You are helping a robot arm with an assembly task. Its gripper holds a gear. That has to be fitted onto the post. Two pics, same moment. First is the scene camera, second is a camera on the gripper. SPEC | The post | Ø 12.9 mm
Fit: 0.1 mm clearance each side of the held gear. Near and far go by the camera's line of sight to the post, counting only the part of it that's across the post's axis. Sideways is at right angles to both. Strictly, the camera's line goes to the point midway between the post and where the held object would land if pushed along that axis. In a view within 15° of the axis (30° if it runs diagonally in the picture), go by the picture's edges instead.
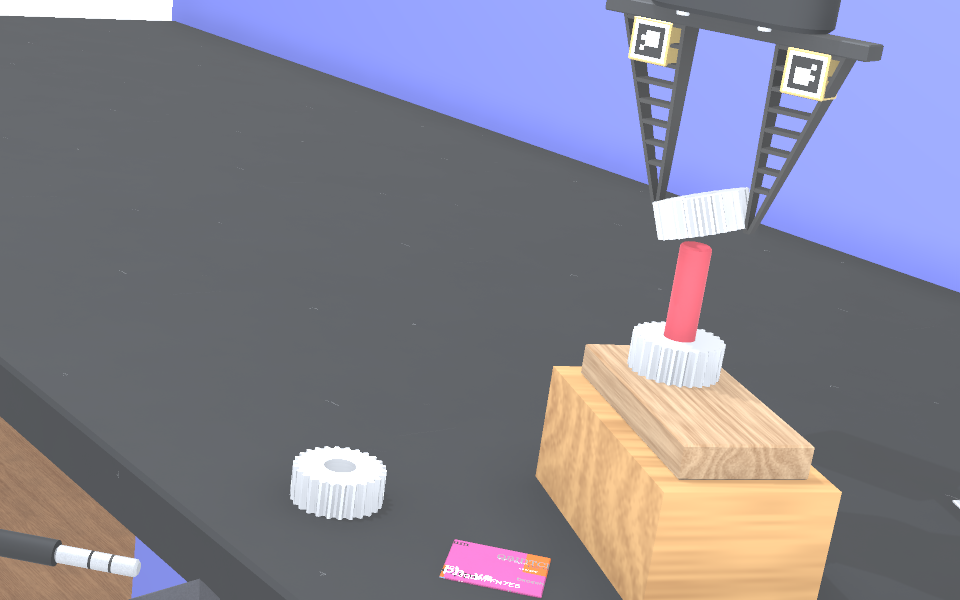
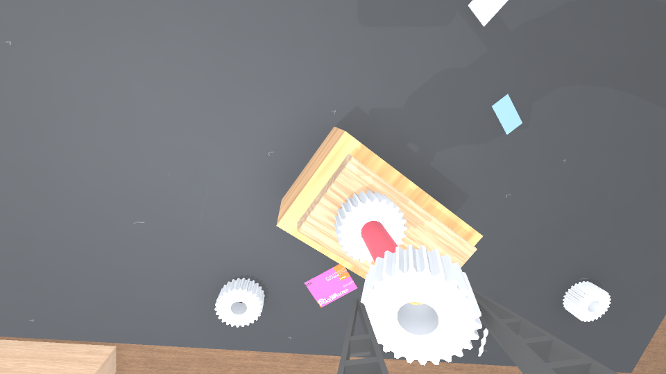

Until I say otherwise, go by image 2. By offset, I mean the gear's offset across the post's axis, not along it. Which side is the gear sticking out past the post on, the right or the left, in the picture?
right

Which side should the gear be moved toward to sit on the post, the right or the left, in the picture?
left

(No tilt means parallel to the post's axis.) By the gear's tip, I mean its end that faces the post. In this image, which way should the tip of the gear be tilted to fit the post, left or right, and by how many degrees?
Left, 18 degrees

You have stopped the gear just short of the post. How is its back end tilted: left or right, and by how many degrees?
Left, 18°

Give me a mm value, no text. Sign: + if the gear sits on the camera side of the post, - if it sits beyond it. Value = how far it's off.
-4.6

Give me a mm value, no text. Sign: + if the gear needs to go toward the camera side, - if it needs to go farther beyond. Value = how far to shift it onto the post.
4.6
